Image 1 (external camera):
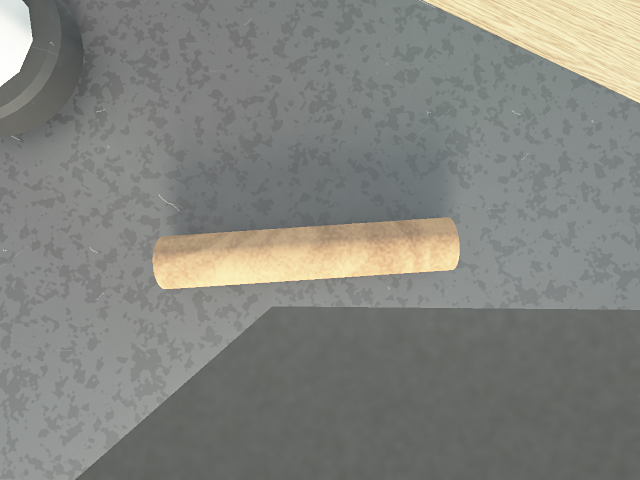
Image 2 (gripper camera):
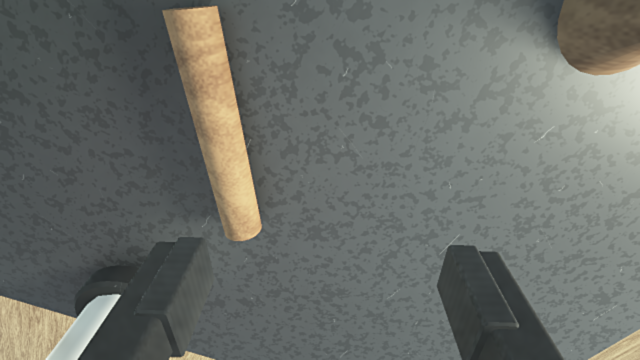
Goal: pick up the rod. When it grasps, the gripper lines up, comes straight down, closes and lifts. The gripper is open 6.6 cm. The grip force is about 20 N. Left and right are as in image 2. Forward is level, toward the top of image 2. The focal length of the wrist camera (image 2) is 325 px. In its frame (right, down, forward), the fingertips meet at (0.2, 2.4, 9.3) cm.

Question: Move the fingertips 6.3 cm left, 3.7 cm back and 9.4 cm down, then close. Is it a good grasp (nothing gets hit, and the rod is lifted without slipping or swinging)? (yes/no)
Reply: no
